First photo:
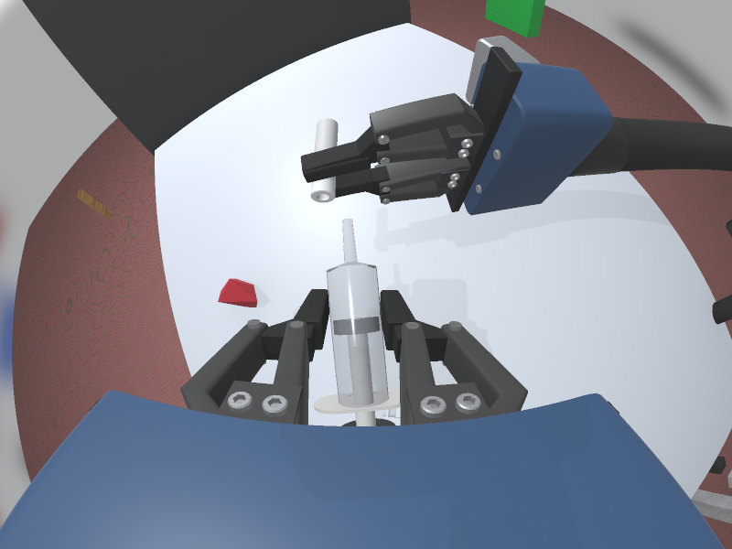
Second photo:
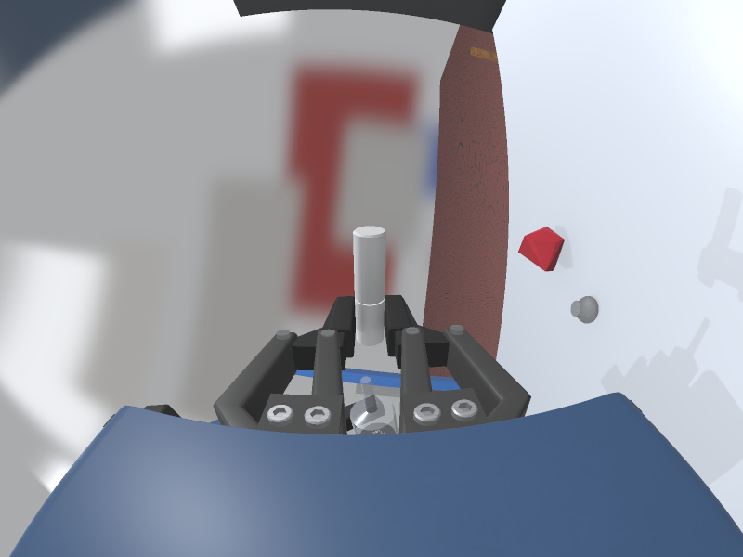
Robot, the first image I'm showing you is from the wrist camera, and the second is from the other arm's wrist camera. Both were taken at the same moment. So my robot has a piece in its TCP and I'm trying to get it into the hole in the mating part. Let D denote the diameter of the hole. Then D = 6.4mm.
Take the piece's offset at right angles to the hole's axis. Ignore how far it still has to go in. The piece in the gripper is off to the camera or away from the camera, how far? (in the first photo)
To the camera, 4 mm.
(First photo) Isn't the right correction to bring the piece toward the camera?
No
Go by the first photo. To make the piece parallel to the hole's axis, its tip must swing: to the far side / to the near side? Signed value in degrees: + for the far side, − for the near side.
7
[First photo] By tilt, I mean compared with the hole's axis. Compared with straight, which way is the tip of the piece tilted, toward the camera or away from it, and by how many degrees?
Toward the camera, 7°
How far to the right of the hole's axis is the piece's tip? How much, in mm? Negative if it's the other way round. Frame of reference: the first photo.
12
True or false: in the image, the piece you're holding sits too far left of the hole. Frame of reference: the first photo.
False
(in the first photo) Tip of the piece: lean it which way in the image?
Right
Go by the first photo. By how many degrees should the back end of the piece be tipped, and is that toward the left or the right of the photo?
5°, toward the left.
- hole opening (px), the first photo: (322, 197)
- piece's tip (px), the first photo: (347, 219)
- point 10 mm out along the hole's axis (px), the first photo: (322, 215)
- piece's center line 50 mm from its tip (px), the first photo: (356, 329)
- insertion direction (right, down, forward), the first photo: [-0.02, -0.97, 0.24]
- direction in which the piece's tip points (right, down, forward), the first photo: [-0.09, -0.99, 0.12]
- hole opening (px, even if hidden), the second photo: (369, 337)
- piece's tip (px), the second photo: (365, 379)
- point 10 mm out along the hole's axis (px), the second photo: (369, 354)
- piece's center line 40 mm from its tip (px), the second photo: (376, 431)
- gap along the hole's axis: 14 mm
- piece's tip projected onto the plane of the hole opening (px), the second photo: (365, 356)
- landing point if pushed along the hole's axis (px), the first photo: (347, 193)
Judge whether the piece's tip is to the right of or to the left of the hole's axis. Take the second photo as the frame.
left
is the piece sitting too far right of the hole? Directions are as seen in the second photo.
no
